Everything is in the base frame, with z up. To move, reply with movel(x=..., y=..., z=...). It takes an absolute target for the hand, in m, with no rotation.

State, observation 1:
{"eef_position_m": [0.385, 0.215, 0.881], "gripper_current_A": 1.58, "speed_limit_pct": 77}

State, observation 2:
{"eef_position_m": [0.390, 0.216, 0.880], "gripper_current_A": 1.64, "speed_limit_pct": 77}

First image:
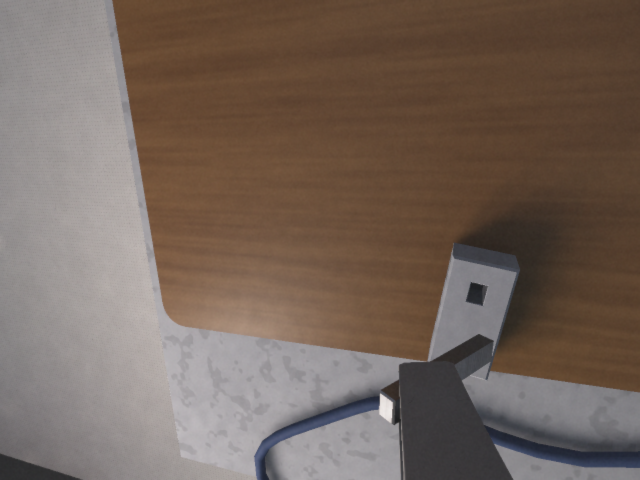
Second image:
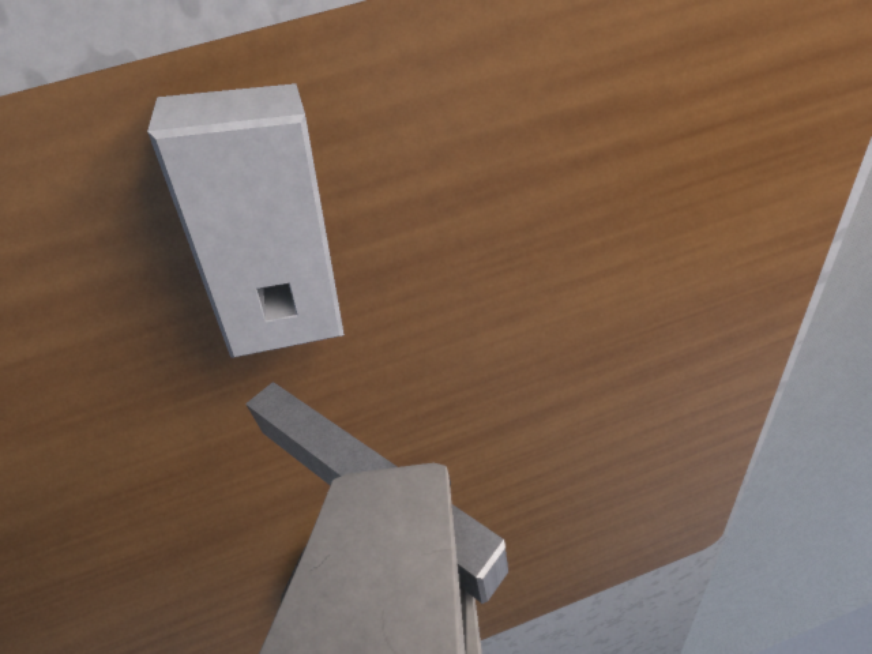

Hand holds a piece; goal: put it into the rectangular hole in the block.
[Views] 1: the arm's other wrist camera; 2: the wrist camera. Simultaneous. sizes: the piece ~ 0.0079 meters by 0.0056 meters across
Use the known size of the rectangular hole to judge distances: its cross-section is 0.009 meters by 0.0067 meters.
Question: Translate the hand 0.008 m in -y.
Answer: movel(x=0.390, y=0.208, z=0.880)
